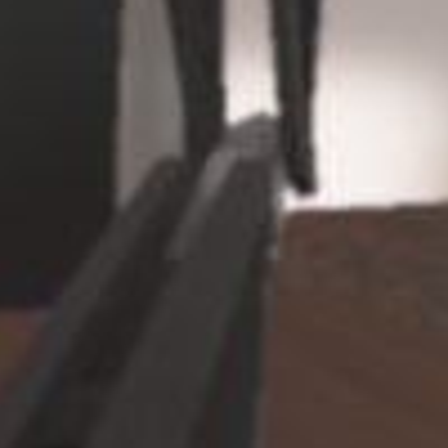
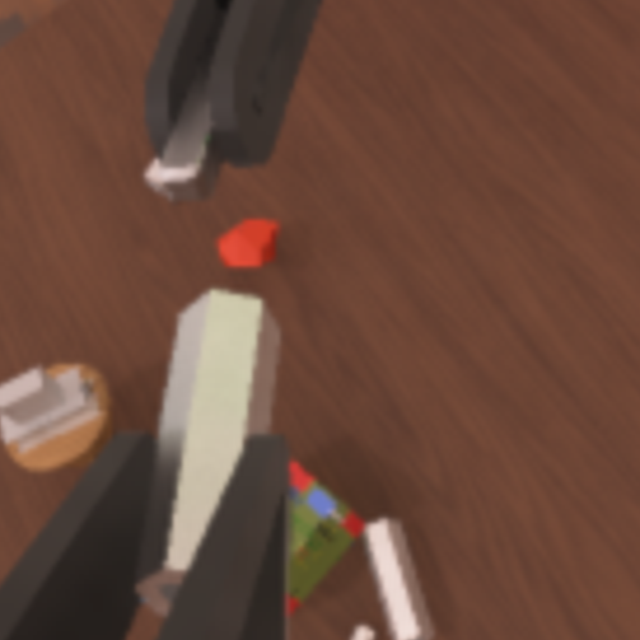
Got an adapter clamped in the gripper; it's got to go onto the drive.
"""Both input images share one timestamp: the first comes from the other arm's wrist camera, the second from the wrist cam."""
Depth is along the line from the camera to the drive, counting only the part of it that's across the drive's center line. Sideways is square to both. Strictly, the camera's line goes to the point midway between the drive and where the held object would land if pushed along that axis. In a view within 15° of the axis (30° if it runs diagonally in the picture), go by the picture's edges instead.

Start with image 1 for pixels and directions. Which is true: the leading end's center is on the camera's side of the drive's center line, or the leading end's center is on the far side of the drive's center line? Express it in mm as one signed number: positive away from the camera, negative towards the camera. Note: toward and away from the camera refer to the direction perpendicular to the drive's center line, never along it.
17.0
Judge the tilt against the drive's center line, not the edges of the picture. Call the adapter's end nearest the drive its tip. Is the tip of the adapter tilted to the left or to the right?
The tip is tilted to the right.
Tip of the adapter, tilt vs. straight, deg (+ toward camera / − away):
3°
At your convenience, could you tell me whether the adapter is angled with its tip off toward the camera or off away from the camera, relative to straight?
Toward
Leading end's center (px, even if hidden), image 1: x=235, y=244
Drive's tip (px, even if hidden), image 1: x=238, y=168
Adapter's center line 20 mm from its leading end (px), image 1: x=247, y=194
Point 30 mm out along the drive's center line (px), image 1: x=270, y=97
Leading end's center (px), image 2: x=231, y=321
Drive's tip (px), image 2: x=183, y=190
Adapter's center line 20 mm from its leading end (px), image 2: x=213, y=436
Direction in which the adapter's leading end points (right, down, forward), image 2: [0.00, -0.74, 0.67]
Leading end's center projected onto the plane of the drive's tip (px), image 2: x=243, y=272
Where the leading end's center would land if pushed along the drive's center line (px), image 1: x=224, y=273
